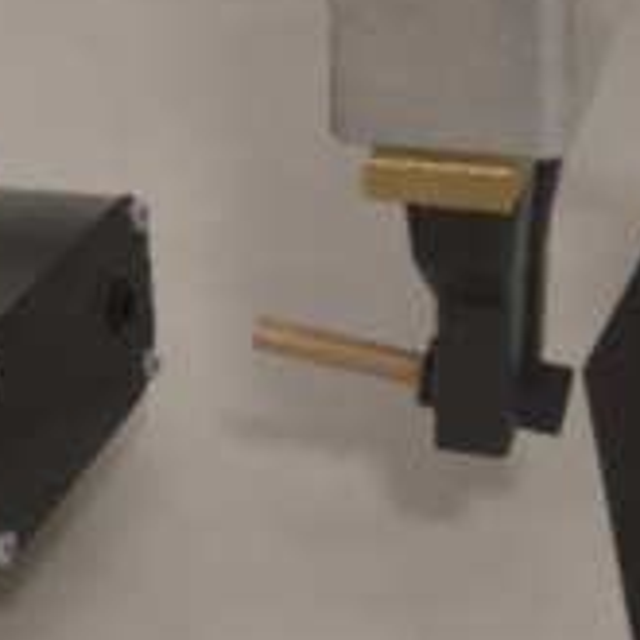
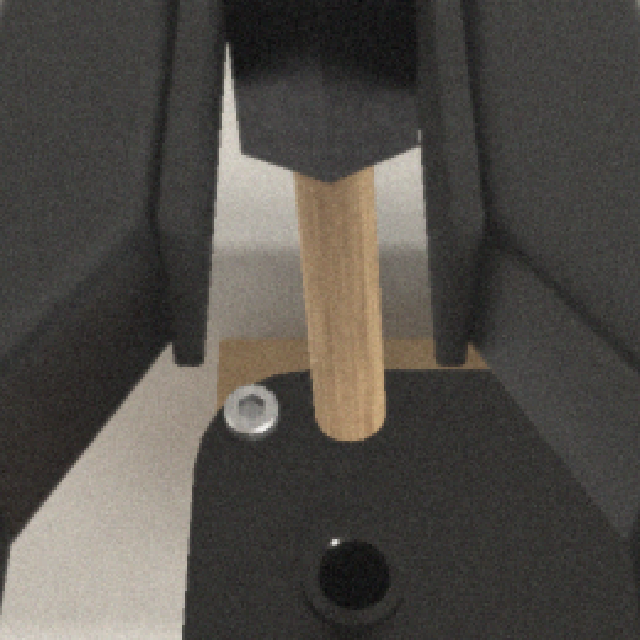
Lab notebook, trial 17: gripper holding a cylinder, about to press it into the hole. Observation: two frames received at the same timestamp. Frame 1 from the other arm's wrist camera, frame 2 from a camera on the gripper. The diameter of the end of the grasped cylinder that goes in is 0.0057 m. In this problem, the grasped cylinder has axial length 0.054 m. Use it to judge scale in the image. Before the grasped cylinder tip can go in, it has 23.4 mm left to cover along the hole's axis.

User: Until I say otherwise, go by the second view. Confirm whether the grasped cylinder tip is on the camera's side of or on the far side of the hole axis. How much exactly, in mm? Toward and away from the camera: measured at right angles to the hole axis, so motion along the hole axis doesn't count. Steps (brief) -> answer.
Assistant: The second view: tip at (350, 412), hole at (353, 572)
The first view: tip at (256, 331), hole at (127, 306)
Let g be the gap along the axis, d the offset away from the second view's camera, and s the offset to the right in the second view
s ≈ -0.7 mm
In the second view it looks 12.0 mm out along the axis: 0.41 g + 0.91 d + 0.01 s = 12.0
In the first view it looks 22.4 mm out along the axis: 0.93 g + 0.15 d - 0.33 s = 22.4
Solving: g = 23.4 mm, d = 2.6 mm
=> Far side, 2.6 mm

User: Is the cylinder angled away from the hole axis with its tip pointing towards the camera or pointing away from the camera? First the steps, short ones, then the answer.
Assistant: If it were straight, the cylinder would be seen about 30° from end-on
It's seen about 40° from end-on
Its back end leans 40 - 30 = 10° away from the camera, so its tip points towards the camera
=> Towards
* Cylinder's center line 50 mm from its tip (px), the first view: (542, 397)
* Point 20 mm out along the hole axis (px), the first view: (236, 316)
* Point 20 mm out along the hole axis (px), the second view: (357, 464)
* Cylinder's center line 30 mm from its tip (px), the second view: (329, 118)
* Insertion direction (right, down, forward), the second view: [0.00, 0.70, 0.71]
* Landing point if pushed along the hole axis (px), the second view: (347, 543)
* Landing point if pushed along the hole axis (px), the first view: (130, 319)

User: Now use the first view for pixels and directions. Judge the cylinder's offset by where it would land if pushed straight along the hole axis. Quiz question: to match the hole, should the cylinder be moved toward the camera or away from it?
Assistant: Toward it

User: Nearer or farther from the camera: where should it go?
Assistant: nearer

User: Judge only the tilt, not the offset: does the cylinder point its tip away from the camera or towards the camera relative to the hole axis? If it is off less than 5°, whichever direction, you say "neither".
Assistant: Towards

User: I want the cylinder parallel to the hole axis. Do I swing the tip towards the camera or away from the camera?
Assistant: Away
